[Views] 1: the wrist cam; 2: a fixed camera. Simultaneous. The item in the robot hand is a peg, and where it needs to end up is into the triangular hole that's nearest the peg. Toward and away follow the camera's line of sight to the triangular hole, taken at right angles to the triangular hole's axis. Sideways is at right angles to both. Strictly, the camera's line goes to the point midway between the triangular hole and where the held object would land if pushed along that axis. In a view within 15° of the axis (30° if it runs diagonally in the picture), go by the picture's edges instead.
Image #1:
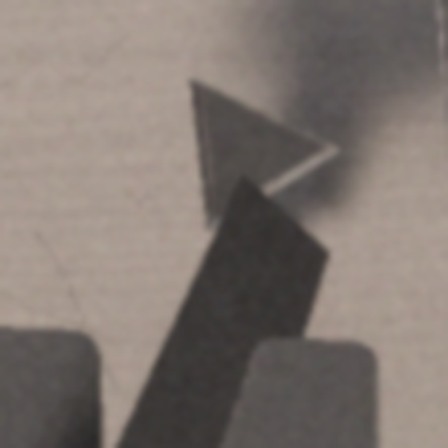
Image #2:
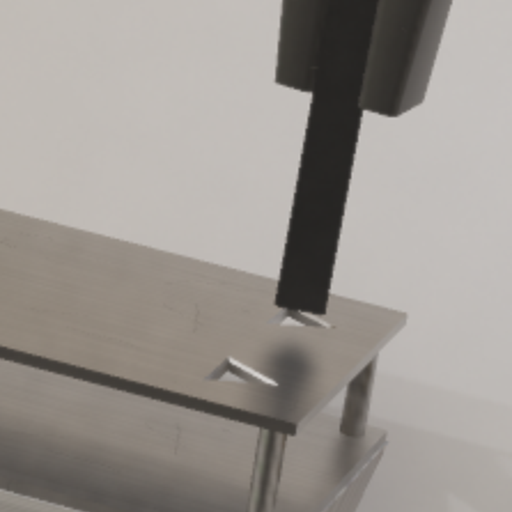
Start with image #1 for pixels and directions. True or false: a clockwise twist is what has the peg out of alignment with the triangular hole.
True

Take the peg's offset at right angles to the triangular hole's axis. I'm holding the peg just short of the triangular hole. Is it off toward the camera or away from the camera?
It's off away from the camera.

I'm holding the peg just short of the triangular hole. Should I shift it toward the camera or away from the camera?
I should shift it toward the camera.

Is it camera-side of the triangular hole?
No.

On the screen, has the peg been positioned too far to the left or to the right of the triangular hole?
It has been positioned too far to the right.

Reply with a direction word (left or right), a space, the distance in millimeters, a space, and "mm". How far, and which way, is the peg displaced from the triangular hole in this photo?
right 4.2 mm

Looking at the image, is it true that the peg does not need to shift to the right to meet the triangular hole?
Yes
